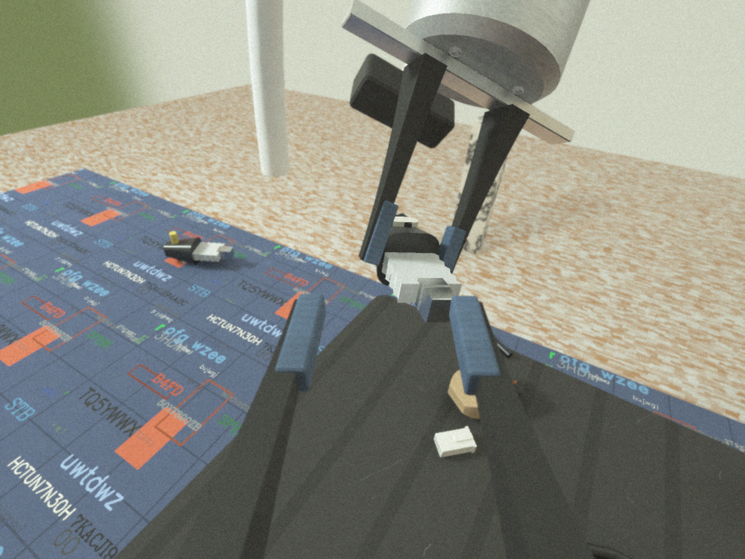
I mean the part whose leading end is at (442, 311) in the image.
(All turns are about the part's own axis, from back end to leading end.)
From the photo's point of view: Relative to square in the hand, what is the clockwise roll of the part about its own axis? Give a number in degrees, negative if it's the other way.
-17

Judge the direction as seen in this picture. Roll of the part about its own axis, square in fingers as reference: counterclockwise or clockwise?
Counterclockwise

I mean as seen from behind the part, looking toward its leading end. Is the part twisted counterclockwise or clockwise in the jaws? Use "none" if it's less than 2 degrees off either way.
Clockwise
